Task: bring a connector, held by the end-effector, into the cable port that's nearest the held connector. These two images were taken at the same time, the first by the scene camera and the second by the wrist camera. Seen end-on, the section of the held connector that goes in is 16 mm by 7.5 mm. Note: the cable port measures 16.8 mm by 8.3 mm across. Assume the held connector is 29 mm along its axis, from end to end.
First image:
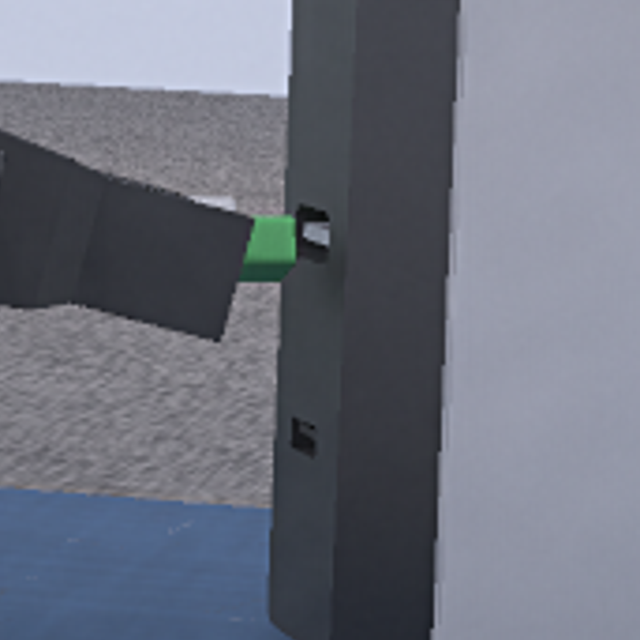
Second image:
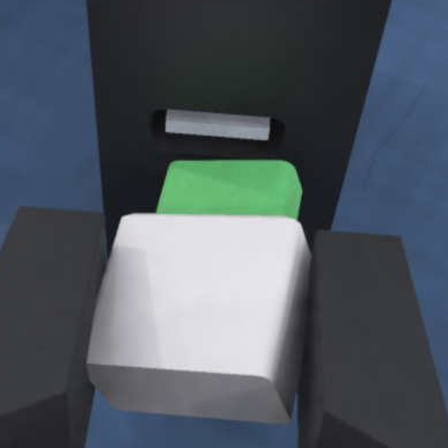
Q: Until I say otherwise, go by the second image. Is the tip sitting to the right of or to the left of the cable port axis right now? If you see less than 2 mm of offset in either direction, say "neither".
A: right
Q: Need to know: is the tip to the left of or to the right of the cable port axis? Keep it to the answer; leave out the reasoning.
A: right
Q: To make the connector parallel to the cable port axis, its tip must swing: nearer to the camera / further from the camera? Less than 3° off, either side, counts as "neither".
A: neither
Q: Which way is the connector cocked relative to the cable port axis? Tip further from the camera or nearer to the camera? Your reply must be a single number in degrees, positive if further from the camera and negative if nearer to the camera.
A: -2
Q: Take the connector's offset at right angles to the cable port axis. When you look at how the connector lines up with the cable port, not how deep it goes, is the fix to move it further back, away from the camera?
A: No
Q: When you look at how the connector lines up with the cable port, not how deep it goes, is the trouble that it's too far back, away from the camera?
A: Yes
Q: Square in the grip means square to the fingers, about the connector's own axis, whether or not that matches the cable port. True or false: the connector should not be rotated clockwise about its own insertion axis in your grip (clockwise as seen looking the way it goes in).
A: False
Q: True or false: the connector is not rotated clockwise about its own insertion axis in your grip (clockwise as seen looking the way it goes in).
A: True
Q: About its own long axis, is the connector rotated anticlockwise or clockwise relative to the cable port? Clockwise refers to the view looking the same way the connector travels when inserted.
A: anticlockwise
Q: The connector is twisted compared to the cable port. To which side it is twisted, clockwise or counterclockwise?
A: Counterclockwise
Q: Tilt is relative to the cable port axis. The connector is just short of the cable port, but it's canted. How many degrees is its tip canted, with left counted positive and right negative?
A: -8°
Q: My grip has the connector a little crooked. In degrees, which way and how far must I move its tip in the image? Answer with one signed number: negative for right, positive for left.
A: 8°
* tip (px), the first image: [287, 249]
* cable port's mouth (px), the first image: [311, 234]
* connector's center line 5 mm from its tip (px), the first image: [255, 249]
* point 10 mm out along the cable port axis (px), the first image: [250, 233]
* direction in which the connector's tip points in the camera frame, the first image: [0.99, 0.00, 0.10]
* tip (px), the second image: [235, 177]
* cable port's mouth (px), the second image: [216, 135]
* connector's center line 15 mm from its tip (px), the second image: [211, 282]
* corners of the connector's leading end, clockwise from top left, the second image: [165, 159], [293, 158], [304, 196], [183, 194]
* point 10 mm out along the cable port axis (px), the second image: [211, 200]
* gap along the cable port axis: 4.7 mm
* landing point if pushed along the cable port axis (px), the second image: [237, 147]
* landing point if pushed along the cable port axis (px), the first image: [316, 250]
